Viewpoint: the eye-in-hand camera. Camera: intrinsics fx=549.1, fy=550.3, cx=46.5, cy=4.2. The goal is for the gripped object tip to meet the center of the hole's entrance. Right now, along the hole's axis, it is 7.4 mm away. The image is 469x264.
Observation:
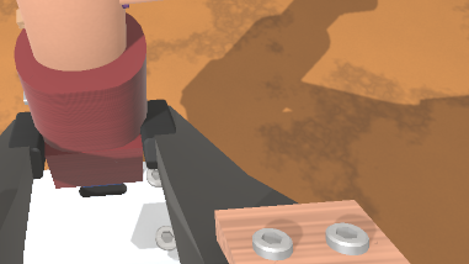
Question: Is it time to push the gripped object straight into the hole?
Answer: Yes. It's lined up and straight, so push it straight in.
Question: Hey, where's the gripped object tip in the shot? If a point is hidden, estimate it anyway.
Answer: [101, 180]
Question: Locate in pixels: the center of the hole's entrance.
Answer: [102, 190]
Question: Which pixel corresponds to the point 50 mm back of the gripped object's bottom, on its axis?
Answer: [86, 92]
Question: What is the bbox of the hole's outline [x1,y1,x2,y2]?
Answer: [78, 182, 127, 197]
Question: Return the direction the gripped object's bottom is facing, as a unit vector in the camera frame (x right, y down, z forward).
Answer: [0.14, 0.64, 0.76]
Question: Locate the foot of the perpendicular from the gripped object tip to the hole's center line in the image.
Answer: [101, 180]
